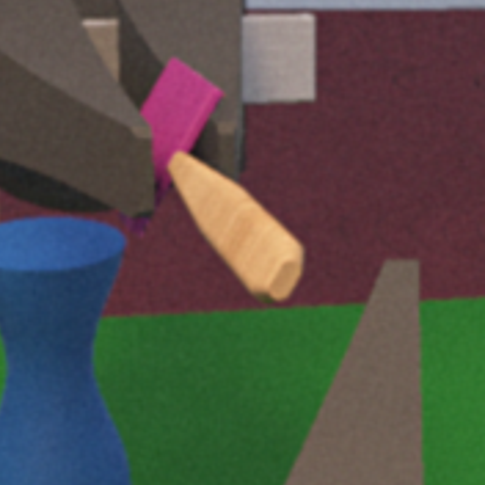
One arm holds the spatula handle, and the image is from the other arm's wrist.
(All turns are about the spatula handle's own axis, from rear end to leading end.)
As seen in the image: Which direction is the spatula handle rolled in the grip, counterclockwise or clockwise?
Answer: Clockwise

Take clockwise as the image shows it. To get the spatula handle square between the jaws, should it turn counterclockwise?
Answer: Yes

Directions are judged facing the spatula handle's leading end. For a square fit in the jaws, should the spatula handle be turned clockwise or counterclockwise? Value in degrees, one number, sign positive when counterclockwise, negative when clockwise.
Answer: 31

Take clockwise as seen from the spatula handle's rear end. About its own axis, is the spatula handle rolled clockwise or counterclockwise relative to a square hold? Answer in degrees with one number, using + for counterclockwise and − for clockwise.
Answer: 31
